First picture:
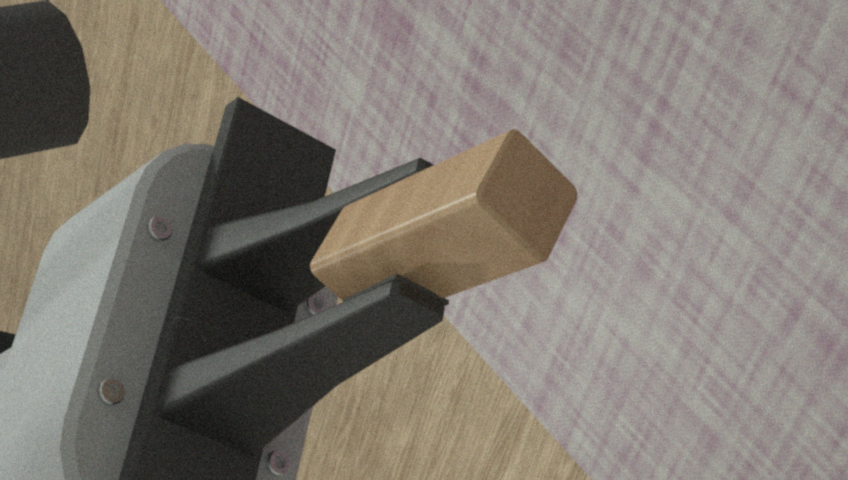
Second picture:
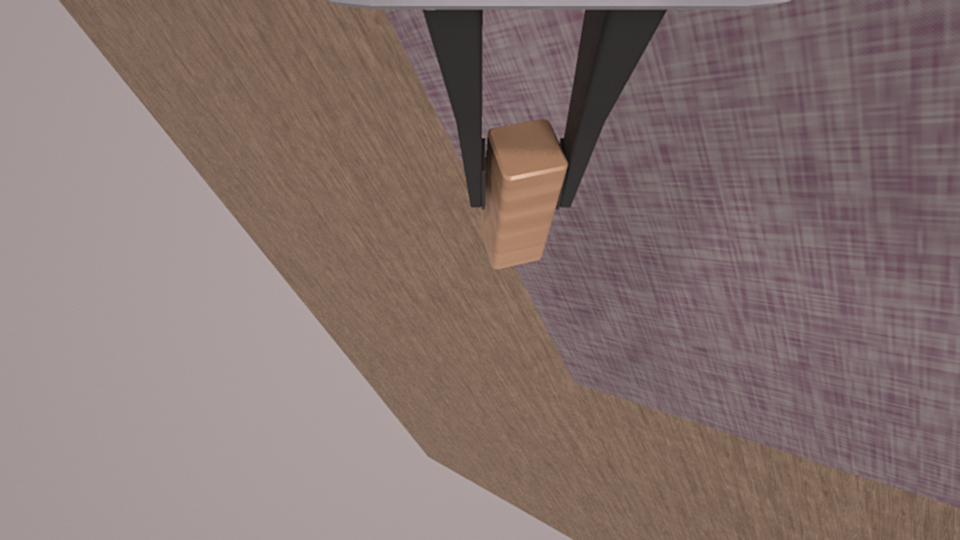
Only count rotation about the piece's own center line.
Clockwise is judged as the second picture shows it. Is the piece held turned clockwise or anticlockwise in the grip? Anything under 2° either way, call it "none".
anticlockwise
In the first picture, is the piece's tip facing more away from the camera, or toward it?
toward
